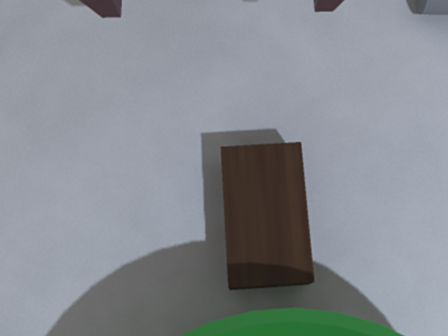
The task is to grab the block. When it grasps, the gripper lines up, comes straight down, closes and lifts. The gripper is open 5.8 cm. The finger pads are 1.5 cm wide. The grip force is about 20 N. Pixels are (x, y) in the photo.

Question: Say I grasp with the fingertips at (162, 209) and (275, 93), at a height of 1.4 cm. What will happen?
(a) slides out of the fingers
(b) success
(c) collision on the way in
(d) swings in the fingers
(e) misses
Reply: a
